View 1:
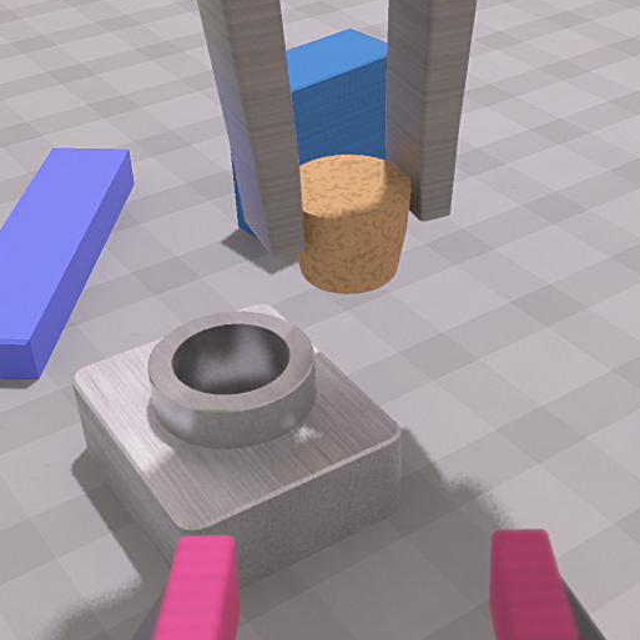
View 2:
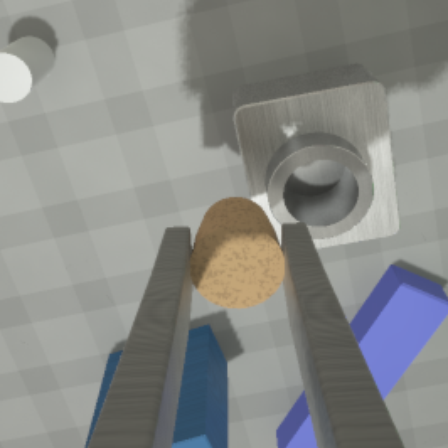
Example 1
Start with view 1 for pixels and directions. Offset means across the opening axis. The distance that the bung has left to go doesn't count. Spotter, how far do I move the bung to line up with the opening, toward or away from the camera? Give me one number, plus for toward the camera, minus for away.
+14 mm
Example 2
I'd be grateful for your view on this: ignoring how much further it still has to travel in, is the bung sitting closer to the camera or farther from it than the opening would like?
farther
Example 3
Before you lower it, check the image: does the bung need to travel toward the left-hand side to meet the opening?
Yes
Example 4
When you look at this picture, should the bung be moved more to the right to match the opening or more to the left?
left
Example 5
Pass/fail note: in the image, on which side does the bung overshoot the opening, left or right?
Right
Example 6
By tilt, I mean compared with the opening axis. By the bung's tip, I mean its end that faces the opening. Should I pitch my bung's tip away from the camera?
No.
